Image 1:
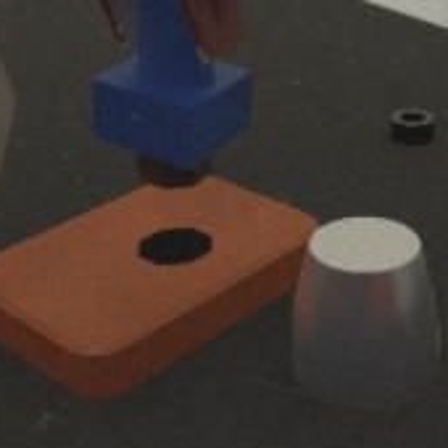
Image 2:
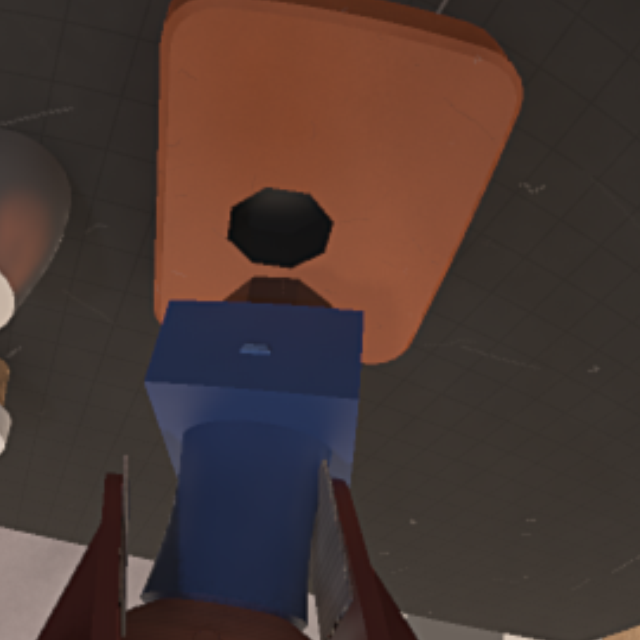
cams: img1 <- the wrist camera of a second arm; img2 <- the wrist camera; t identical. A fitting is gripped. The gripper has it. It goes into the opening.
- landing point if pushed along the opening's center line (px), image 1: (179, 243)
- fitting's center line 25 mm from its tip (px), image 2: (261, 421)

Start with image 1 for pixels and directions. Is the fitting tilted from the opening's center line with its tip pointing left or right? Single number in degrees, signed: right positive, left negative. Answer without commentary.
-5

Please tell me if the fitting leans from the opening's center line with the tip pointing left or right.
left
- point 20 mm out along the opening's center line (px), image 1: (169, 183)
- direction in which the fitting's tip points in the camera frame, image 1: [-0.06, 0.90, 0.44]

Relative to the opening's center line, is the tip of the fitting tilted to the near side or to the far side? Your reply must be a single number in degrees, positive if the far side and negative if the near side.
5

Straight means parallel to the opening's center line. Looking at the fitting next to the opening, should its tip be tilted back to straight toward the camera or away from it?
Its tip should be tilted back toward the camera.
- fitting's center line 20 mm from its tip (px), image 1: (174, 107)
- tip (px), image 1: (173, 171)
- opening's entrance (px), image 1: (175, 245)

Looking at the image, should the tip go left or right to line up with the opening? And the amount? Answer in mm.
1 mm left

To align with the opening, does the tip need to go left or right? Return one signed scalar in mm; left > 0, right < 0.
1
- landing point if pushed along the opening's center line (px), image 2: (278, 236)
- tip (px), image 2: (279, 314)
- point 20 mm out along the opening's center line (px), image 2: (281, 295)
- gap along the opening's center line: 23 mm
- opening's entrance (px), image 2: (279, 229)

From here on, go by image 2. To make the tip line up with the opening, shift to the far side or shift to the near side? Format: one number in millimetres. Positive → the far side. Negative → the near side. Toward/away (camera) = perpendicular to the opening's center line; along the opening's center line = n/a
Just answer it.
-2

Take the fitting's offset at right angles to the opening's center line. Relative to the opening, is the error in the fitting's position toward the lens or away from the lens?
Away from the lens
